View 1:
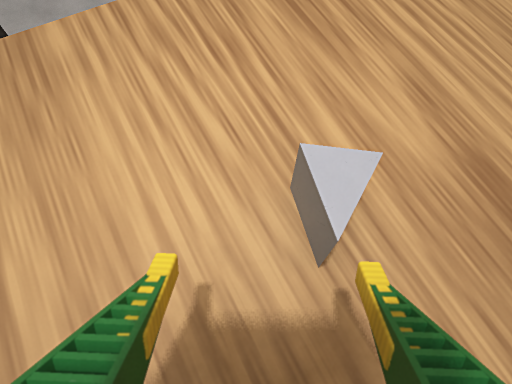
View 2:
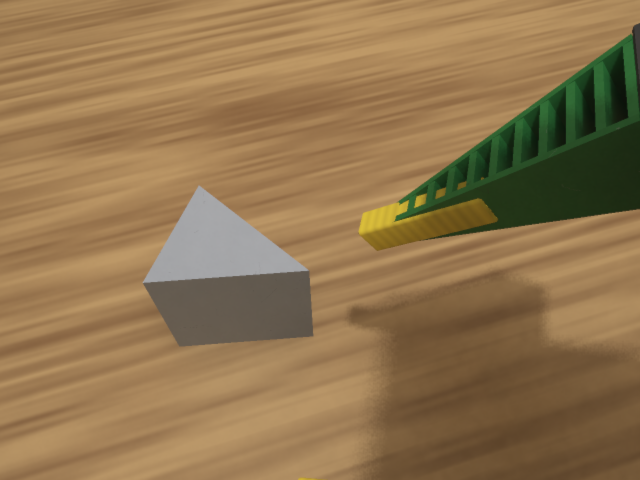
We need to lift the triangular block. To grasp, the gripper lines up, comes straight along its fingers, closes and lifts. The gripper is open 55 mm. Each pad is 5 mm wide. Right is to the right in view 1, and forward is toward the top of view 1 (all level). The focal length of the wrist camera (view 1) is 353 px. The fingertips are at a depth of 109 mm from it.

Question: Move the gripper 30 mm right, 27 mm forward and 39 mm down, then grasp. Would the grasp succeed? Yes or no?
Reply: Yes

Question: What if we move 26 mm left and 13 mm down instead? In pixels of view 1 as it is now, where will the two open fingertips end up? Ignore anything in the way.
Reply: (110, 272) and (271, 279)

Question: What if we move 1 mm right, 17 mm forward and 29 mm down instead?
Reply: (198, 238) and (334, 243)

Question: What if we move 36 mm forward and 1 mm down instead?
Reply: (188, 164) and (343, 170)

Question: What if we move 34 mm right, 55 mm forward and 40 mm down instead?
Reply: (275, 168) and (390, 173)
